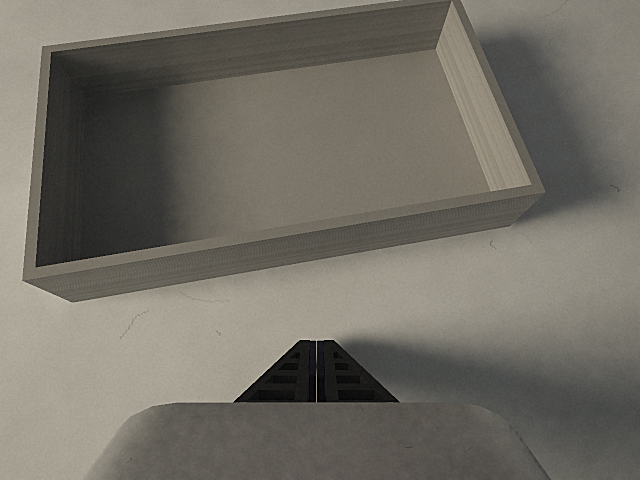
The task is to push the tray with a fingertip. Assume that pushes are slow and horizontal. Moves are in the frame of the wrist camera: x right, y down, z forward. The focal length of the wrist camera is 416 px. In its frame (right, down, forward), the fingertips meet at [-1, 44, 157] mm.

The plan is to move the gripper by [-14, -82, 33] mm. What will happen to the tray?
It slides along with almost no turn.

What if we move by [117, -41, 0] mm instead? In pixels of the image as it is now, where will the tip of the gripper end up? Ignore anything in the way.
[628, 247]
